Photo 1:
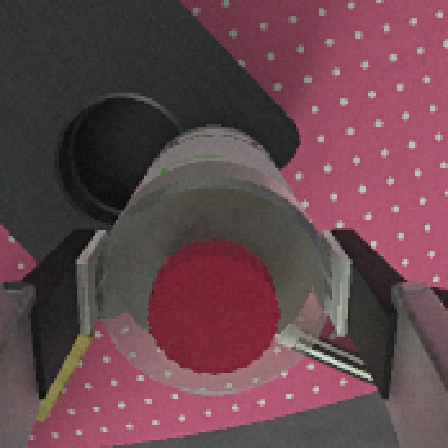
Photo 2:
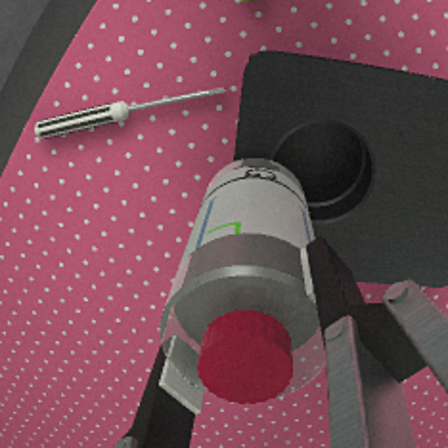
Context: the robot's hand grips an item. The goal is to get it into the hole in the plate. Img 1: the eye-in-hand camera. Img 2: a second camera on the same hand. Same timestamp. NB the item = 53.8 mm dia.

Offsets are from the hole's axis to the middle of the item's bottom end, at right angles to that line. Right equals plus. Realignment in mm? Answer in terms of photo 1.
-38 mm

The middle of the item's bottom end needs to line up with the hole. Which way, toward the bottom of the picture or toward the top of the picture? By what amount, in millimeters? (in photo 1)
10 mm up

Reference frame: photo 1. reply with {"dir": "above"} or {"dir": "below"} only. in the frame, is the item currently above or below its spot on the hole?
{"dir": "below"}
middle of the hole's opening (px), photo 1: (121, 163)
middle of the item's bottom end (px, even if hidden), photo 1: (213, 190)
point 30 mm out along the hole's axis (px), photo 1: (109, 176)
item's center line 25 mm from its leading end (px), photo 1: (213, 204)
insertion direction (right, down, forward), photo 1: [0.00, 0.00, 1.00]
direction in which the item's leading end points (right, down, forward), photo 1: [0.00, 0.00, 1.00]
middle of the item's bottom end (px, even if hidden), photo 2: (254, 205)
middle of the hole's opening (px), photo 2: (322, 173)
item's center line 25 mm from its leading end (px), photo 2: (253, 224)
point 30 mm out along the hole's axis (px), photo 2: (330, 192)
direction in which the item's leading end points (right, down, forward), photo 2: [0.04, -0.34, 0.94]

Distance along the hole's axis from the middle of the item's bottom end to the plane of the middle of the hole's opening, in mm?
Unclear from this far: about 0 to 21 mm. A closer look would help.
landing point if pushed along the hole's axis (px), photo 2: (255, 202)
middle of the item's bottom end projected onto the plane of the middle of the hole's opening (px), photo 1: (213, 188)
